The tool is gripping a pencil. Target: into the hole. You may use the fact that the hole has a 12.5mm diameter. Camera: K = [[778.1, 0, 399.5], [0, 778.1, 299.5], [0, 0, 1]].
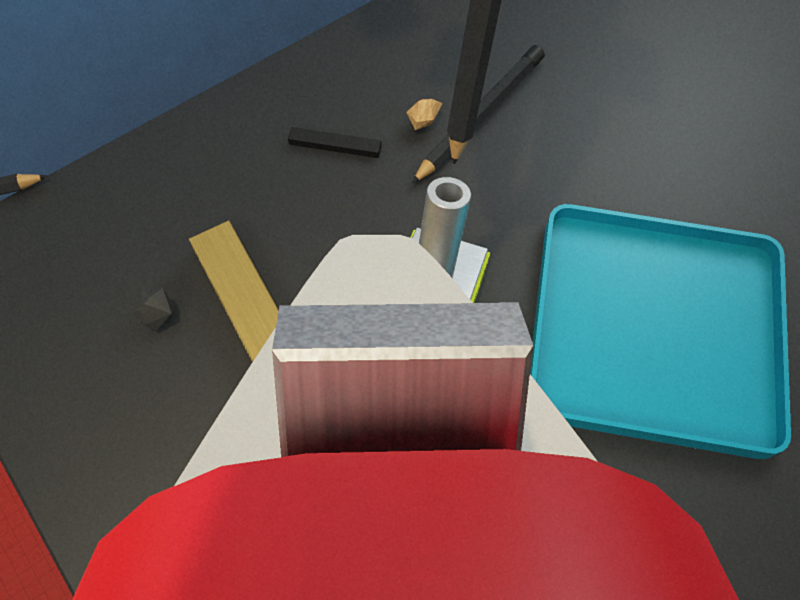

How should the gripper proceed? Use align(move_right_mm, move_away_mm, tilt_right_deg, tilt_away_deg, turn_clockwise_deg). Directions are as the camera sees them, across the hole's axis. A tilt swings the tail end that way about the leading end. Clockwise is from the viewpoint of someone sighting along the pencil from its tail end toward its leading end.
align(0.3, -0.1, 0, 0, 0)
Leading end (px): (454, 163)
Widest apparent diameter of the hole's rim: 28 px
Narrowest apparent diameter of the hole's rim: 20 px
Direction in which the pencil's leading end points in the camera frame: [-0.09, 0.61, 0.79]
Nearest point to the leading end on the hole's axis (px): (454, 163)
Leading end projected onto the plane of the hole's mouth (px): (448, 191)
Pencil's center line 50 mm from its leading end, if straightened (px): (473, 63)
